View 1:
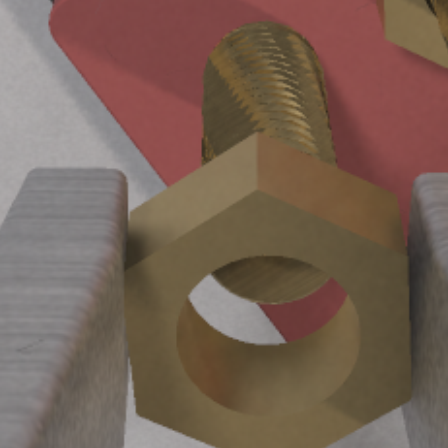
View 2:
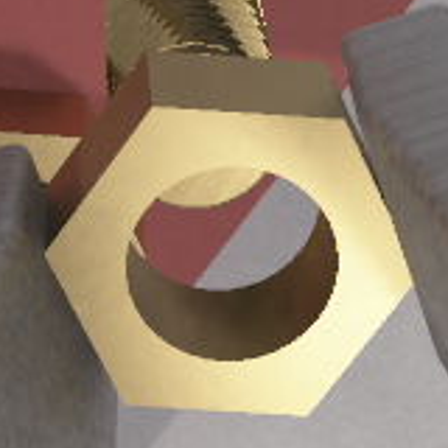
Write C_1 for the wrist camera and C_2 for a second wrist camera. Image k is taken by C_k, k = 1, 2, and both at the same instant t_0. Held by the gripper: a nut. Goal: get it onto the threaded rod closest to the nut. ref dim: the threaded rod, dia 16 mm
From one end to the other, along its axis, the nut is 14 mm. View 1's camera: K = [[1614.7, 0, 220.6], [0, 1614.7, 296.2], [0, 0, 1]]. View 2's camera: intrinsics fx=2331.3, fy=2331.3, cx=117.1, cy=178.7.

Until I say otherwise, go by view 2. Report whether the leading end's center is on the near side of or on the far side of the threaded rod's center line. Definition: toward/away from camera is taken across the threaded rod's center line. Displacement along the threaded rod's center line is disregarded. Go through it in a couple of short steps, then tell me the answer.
View 2: leading end at (220, 199), threaded rod at (196, 130)
View 1: leading end at (267, 270), threaded rod at (272, 241)
Let g be the gap along the axis, d the offset away from view 2's camera, and s the offset to the right in view 2
s ≈ 1.3 mm
In view 2 it looks 5.9 mm out along the axis: 0.36 g + 0.93 d - 0.01 s = 5.9
In view 1 it looks 2.8 mm out along the axis: 0.44 g - 0.86 d - 0.27 s = 2.8
Solving: g = 11.2 mm, d = 2.0 mm
Final answer: Far side
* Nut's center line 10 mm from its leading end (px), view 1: (268, 319)
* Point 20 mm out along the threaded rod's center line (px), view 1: (278, 336)
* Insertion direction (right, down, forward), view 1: [0.00, -0.47, 0.88]
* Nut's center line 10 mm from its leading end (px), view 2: (228, 247)
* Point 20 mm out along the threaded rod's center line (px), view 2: (206, 219)
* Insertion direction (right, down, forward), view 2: [-0.01, -0.38, 0.93]
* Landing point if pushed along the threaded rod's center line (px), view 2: (214, 150)
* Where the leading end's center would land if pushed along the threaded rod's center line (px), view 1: (265, 221)
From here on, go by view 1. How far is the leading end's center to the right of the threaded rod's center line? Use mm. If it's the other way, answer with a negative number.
-0.7
